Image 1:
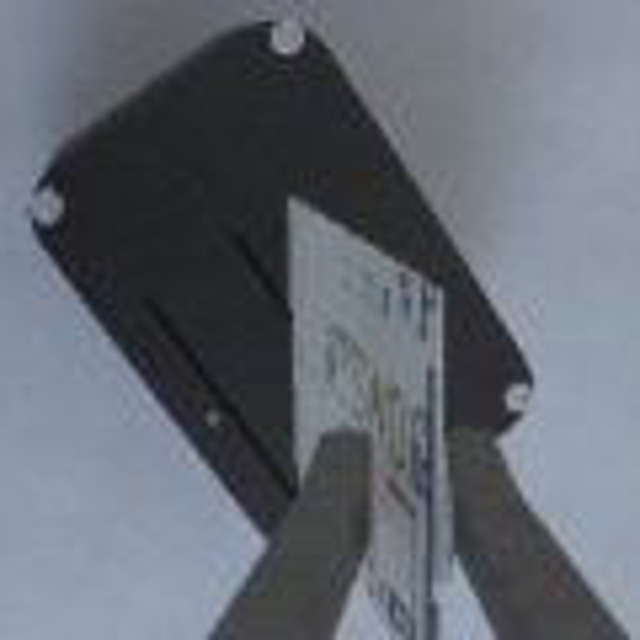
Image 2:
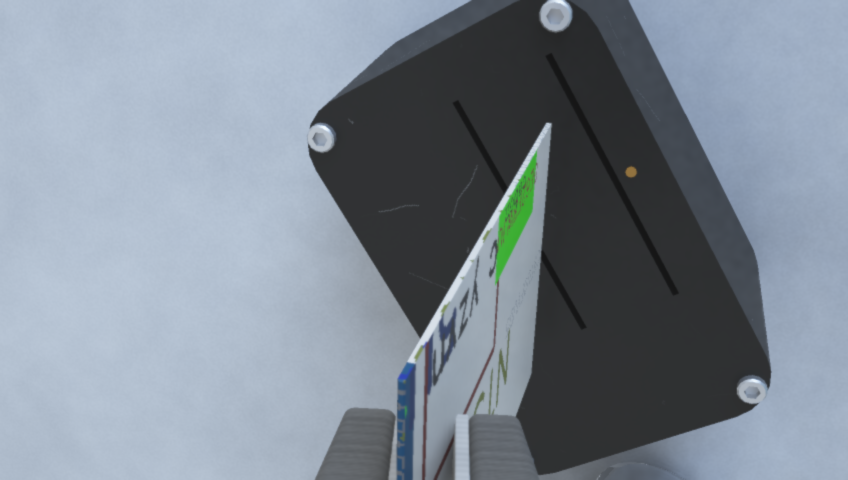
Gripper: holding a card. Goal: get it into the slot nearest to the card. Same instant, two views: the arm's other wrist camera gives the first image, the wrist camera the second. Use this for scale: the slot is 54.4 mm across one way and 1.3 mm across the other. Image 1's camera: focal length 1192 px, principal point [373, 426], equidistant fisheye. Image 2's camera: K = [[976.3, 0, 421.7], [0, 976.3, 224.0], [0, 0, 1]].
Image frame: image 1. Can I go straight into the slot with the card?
No. Tilt the card's rear end 2.9 degrees left, pivoting on its tip. Roll it 32.1 degrees counterclockwise, as seen from its rear end. Shift the card 5 mm right and 4 mm down in the image. Then push it straight in.
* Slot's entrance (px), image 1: [314, 348]
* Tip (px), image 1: [295, 341]
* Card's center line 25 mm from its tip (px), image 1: [324, 377]
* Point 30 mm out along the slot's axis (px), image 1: [342, 392]
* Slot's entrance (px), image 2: [521, 218]
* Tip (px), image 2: [538, 255]
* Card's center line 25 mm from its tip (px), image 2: [510, 318]
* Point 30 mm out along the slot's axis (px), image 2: [494, 289]
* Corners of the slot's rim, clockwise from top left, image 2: [454, 107], [460, 104], [584, 323], [578, 325]
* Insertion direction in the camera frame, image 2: [0.25, -0.41, 0.88]
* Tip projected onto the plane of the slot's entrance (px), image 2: [544, 238]
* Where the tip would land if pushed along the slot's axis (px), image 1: [289, 331]
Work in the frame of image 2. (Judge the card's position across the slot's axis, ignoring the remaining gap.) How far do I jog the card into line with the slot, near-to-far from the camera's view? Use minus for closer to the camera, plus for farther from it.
-2 mm
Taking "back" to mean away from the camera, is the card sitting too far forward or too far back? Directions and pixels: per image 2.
too far back
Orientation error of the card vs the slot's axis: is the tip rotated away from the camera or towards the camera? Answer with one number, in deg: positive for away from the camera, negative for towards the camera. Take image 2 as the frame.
-0.8
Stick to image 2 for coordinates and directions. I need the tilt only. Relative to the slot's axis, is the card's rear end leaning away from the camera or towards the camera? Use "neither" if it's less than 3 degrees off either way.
neither
